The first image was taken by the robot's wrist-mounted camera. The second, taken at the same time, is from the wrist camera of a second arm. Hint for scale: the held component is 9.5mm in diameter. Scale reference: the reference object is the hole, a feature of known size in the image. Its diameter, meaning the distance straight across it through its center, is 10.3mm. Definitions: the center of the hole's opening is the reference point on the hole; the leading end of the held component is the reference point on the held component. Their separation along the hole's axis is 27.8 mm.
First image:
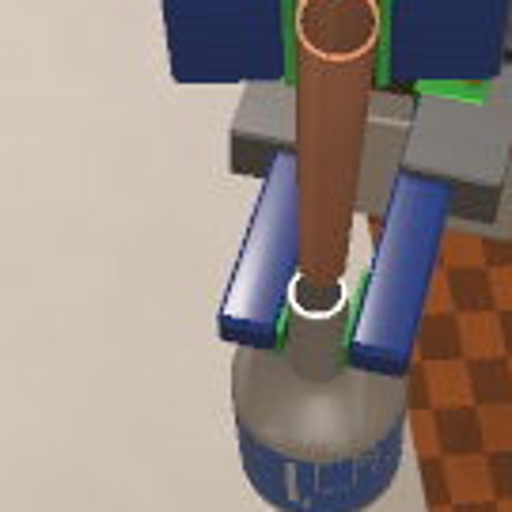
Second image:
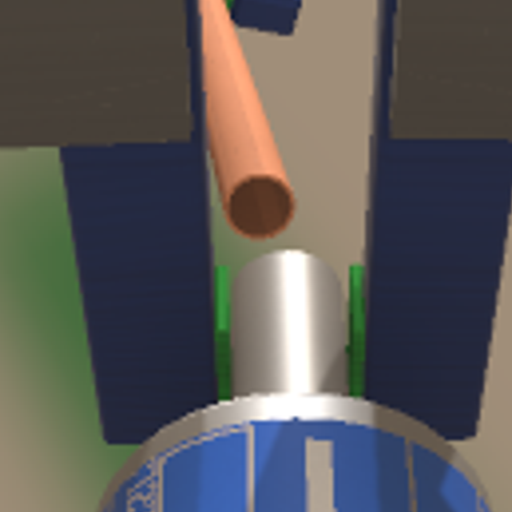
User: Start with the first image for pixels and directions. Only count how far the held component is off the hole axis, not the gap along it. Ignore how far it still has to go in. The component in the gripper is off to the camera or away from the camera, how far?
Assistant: To the camera, 8 mm.
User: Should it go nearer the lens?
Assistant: No
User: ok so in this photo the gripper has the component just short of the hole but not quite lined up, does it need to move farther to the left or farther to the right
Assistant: farther to the left
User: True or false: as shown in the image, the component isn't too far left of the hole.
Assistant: True
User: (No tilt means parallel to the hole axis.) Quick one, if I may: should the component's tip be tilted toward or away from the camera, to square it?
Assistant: Toward
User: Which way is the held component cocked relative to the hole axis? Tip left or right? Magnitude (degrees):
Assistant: Left, 1°
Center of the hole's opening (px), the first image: x=317, y=292
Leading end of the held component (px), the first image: x=322, y=262
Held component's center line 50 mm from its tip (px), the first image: x=326, y=201
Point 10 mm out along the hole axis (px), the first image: x=317, y=269
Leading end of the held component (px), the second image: x=259, y=207
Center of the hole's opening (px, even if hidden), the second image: x=286, y=291
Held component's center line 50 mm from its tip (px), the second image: x=229, y=105
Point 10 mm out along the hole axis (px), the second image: x=285, y=240
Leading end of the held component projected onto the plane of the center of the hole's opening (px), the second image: x=261, y=342
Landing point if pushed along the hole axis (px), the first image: x=323, y=328
